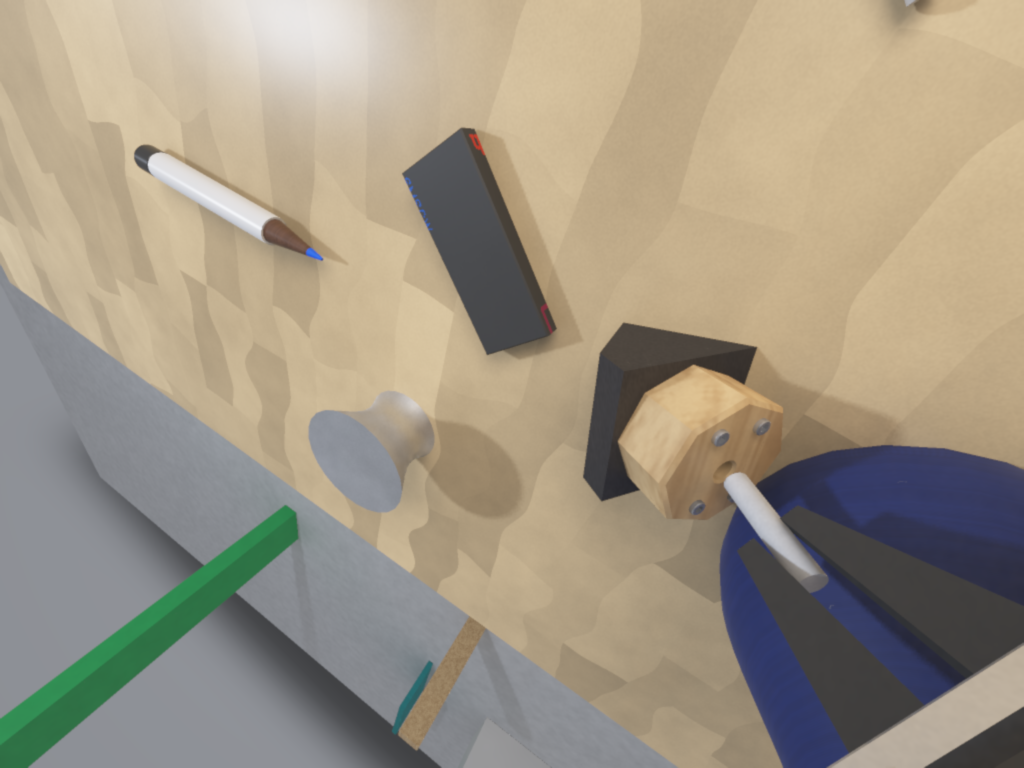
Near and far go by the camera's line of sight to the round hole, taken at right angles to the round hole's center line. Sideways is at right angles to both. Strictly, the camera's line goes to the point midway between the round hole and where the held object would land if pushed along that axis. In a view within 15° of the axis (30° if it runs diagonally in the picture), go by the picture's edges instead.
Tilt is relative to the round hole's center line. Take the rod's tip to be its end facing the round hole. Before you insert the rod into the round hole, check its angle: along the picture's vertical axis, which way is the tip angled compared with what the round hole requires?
Up

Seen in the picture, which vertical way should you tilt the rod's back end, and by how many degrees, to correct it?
Up, 12°

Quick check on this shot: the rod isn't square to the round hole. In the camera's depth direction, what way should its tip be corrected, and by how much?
Toward the camera, 13°
